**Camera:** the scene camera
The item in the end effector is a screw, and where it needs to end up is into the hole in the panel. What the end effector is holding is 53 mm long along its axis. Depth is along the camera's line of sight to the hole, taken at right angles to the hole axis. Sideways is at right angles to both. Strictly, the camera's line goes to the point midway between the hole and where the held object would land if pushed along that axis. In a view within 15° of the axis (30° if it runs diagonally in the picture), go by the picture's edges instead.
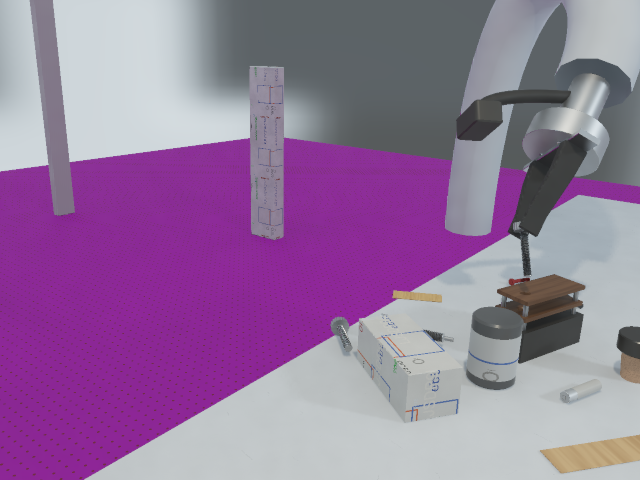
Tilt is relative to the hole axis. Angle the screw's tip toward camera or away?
away

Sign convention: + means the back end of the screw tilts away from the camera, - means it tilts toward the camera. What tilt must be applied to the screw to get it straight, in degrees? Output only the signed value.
-27

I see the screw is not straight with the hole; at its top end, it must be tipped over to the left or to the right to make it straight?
It must be tipped to the right.

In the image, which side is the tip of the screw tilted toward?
Right
